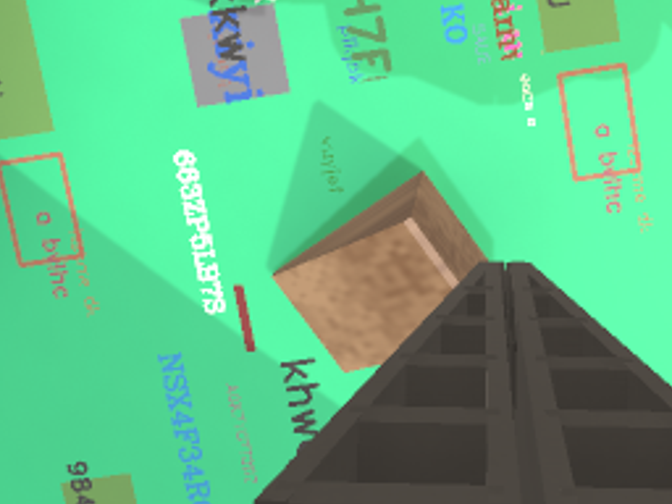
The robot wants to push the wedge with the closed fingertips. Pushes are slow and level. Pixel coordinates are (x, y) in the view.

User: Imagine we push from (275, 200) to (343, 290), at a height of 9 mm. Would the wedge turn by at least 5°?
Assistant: Yes.
